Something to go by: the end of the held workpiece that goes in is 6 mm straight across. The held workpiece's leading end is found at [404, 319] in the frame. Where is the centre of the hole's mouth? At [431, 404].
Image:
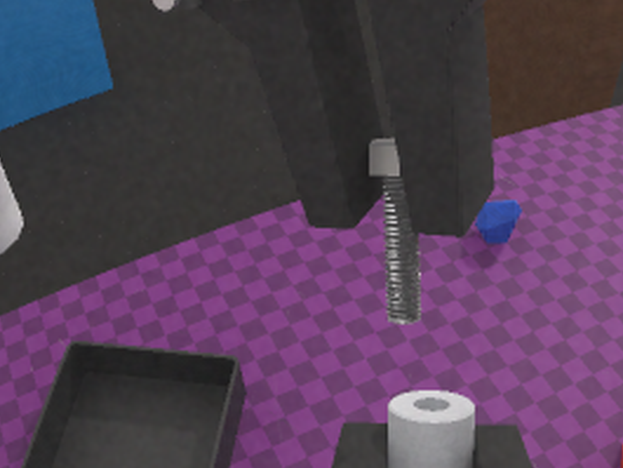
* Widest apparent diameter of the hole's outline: 37 px
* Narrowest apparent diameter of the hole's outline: 13 px
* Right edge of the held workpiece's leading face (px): [421, 318]
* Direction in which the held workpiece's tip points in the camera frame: [0.03, 0.92, 0.38]
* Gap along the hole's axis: 15.5 mm
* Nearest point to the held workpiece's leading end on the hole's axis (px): [434, 318]
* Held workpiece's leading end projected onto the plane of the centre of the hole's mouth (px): [402, 405]

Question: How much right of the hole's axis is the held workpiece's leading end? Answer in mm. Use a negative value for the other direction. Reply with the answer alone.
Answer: -5.1

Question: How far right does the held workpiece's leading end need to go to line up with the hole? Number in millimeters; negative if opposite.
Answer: +5.1

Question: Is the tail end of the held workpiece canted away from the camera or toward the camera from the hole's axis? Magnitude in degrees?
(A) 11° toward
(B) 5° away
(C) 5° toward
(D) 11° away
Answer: C
